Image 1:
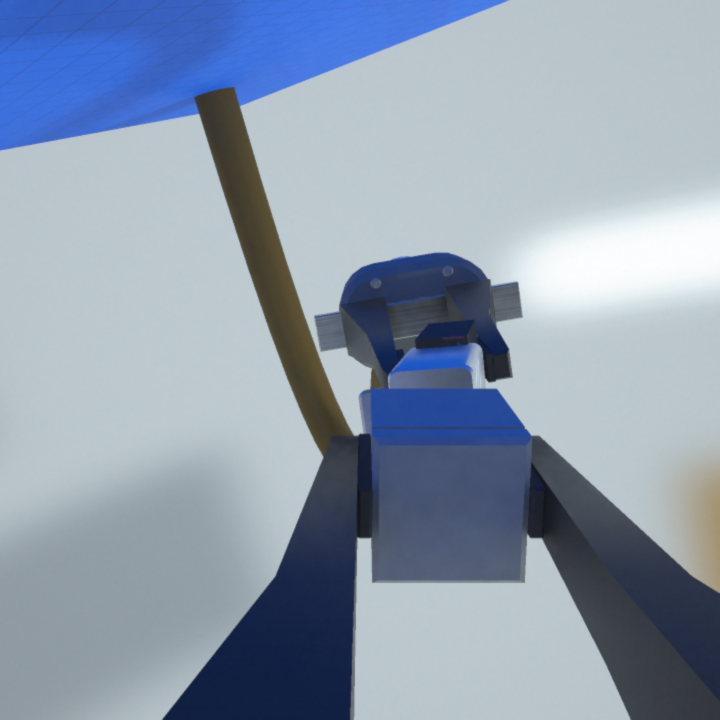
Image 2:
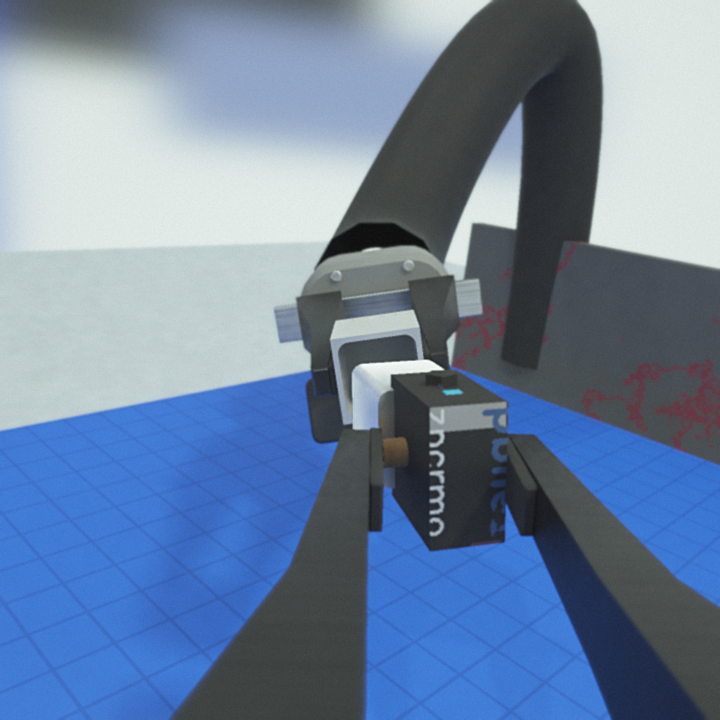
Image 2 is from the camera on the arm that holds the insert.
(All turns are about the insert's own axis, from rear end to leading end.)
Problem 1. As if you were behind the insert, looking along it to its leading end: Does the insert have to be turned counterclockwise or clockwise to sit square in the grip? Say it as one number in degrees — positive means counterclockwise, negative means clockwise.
-3

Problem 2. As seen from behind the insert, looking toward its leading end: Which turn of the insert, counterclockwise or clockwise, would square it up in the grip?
clockwise
